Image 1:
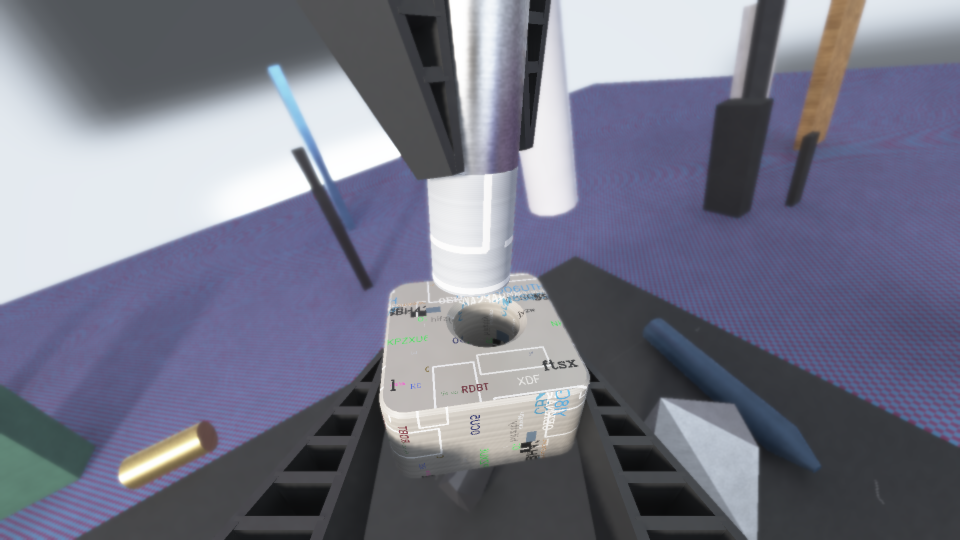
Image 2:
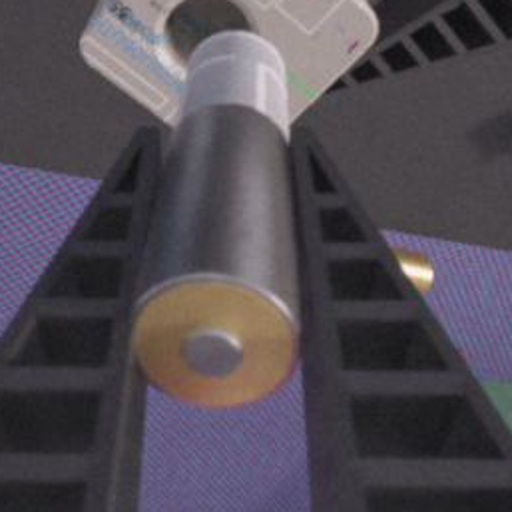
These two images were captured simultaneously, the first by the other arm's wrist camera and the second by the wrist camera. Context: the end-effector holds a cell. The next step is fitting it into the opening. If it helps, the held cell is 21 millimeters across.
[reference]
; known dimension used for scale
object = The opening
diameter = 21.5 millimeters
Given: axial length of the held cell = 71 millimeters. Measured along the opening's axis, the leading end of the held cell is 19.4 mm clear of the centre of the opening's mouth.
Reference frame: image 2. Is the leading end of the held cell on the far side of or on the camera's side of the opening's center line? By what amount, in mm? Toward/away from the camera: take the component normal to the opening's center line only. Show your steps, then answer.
Image 2: tip at (236, 74), opening at (206, 39)
Image 1: tip at (471, 276), opening at (486, 318)
Let g be the gap along the axis, d the offset away from image 2's camera, and s the offset to the right in image 2
s ≈ 6.8 mm
In image 2 it looks 7.2 mm out along the axis: 0.4 g + 0.92 d - 0.05 s = 7.2
In image 1 it looks 11.2 mm out along the axis: 0.76 g + 0.41 d - 0.5 s = 11.2
Solving: g = 19.3 mm, d = -0.2 mm
Answer: Camera's side, 0.2 mm

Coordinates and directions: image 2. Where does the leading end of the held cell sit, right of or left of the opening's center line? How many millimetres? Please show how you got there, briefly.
Tip at (236, 74), opening at (206, 39)
Gap along the axis ≈ 19.4 mm
Pushed straight in, it lands at (234, 38)
Its miss has a component of 28.3 px right
Scale that way ≈ 4.15 px/mm
Offset = 28.3 / 4.15 = 6.8 mm
Answer: Right, 6.8 mm

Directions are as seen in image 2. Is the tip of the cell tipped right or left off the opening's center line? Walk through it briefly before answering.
Tip at (236, 74)
50 mm back along its center line: (222, 232)
If it were straight, that would be at (241, 228)
The difference has a component of 19.2 px left
At about 6.87 px/mm, that's 19.2 / 6.87 = 2.8 mm
Its back end leans asin(2.8 / 50) = 3° that way, so its tip points right
Answer: Right

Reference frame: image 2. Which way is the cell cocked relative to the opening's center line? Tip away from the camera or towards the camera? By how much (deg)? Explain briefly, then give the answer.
If it were straight, the cell would be seen about 26° from end-on
It's seen about 27° from end-on
Its back end leans 27 - 26 = 1° away from the camera, so its tip points towards the camera
Answer: Towards, 1°

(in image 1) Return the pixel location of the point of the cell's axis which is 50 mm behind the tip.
(473, 63)

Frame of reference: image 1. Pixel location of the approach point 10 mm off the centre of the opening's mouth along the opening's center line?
(486, 292)

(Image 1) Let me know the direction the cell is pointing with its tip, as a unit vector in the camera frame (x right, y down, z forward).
[-0.02, 0.87, 0.49]

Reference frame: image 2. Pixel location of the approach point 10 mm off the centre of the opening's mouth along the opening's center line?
(205, 56)

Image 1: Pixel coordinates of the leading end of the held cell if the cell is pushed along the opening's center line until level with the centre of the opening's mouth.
(472, 329)
